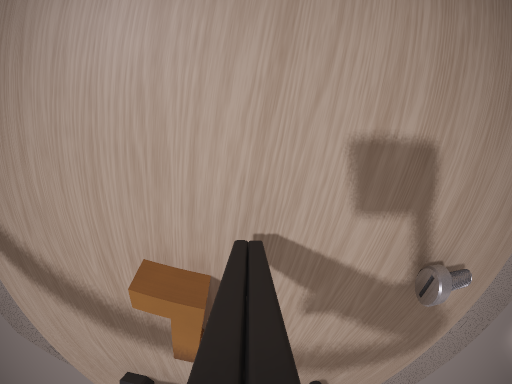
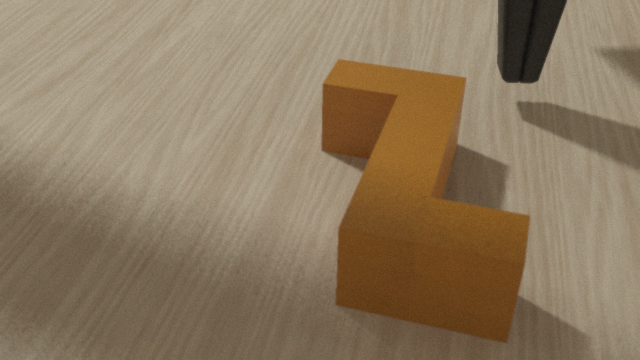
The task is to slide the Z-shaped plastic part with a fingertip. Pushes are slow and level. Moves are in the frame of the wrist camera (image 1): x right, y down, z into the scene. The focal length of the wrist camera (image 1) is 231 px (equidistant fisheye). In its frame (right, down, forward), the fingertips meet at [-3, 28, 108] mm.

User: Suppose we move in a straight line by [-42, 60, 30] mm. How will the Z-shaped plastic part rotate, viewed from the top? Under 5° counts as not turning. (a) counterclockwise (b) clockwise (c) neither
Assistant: a

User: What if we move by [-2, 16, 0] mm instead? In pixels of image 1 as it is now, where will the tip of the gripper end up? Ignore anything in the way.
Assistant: [245, 280]
